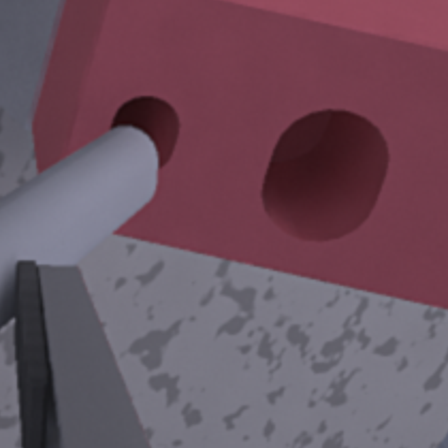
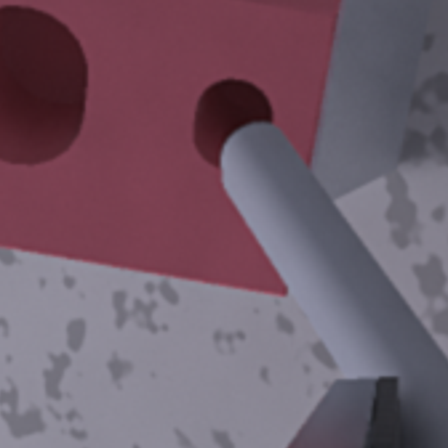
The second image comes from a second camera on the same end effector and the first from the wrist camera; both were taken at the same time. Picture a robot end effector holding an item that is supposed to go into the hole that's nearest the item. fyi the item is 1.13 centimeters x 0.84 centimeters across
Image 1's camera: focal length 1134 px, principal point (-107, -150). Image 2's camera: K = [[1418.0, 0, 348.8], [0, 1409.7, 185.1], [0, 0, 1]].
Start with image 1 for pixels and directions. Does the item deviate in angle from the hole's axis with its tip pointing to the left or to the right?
Right
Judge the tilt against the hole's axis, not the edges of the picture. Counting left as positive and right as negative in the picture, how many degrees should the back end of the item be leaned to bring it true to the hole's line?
-20°
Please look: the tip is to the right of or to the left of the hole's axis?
Left
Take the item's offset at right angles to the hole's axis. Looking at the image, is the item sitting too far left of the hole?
Yes
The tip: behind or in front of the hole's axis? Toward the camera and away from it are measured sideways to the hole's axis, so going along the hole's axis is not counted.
In front
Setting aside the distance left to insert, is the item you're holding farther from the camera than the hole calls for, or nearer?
Nearer
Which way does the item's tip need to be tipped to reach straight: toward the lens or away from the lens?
Toward the lens, by 22°.
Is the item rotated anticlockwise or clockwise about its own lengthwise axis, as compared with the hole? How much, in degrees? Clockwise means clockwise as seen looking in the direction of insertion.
Anticlockwise, 13°
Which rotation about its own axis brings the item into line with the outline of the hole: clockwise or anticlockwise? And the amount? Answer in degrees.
Clockwise, 13°
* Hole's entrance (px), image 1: (143, 135)
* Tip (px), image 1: (127, 167)
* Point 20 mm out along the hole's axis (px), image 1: (166, 209)
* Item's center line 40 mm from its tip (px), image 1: (13, 251)
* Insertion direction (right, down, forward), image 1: [0.06, -0.24, 0.97]
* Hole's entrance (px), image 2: (232, 125)
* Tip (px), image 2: (254, 161)
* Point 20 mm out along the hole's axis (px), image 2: (212, 187)
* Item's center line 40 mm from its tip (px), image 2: (398, 372)
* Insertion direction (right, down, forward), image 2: [0.04, -0.40, 0.92]
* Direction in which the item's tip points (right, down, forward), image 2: [-0.41, -0.55, 0.73]
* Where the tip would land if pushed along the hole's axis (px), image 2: (263, 130)
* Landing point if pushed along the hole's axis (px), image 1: (116, 130)
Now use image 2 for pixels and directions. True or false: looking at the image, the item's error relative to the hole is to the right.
True
